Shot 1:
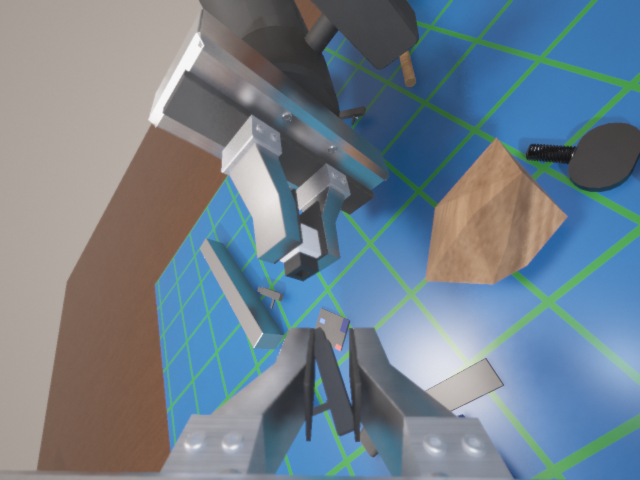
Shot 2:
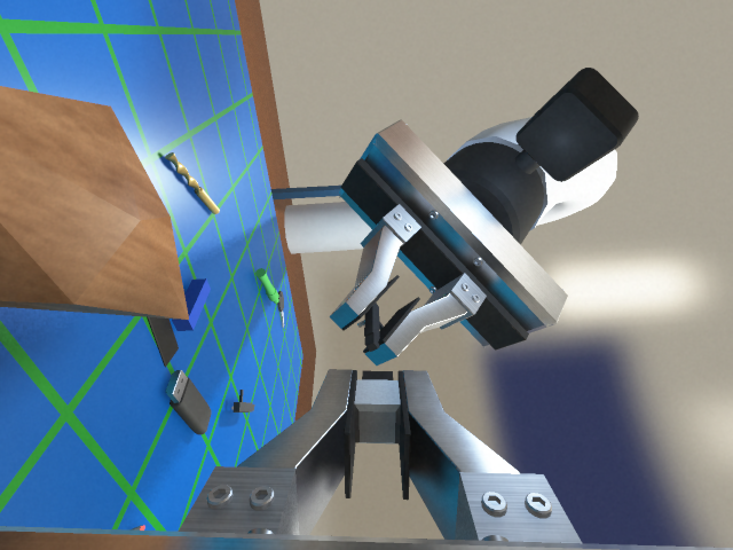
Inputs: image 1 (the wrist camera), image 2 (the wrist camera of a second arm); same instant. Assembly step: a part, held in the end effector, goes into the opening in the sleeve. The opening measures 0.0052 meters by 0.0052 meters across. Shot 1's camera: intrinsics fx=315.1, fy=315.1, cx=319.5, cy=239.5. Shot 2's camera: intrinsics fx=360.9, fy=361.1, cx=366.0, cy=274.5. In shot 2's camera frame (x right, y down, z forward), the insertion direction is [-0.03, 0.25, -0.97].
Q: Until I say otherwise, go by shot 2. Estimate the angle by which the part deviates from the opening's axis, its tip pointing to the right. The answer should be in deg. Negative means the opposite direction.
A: +1
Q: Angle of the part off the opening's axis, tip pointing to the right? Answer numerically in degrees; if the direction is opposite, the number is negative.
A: +1
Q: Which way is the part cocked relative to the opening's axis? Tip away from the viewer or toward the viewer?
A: Away
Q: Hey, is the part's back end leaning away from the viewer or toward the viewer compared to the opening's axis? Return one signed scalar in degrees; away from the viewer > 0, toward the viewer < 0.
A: -11
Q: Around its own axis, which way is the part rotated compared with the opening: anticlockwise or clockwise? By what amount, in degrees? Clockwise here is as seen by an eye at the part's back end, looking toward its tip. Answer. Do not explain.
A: 31° clockwise
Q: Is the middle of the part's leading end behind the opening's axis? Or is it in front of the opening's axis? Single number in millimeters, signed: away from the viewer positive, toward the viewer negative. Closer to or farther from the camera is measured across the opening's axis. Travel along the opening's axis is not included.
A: -2.0
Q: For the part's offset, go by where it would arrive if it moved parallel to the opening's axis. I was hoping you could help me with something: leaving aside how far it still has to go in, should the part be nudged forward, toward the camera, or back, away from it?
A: back
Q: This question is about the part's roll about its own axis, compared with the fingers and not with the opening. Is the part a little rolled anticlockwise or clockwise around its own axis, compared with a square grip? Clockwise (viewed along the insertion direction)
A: Anticlockwise
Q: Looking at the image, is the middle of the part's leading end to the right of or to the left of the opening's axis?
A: Left
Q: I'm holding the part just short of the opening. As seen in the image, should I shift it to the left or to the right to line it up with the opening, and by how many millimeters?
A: To the right, 2.5 mm
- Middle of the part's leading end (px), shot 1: (317, 330)
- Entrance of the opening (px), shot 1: (302, 273)
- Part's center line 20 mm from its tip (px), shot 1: (332, 379)
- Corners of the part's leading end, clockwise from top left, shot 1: (311, 330), (319, 326), (322, 330), (314, 333)
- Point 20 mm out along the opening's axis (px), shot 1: (307, 316)
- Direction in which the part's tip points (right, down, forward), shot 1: [-0.28, -0.71, 0.65]
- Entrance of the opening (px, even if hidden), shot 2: (377, 384)
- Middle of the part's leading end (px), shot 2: (372, 347)
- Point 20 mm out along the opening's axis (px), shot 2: (377, 358)
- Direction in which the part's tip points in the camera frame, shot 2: [-0.02, 0.43, -0.90]
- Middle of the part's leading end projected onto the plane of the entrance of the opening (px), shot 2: (370, 379)
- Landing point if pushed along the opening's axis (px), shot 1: (309, 273)
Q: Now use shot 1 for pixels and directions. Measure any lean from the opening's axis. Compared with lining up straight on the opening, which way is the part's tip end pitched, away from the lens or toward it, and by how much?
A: Away from the lens, 7°
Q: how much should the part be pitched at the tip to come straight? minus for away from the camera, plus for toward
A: +7°
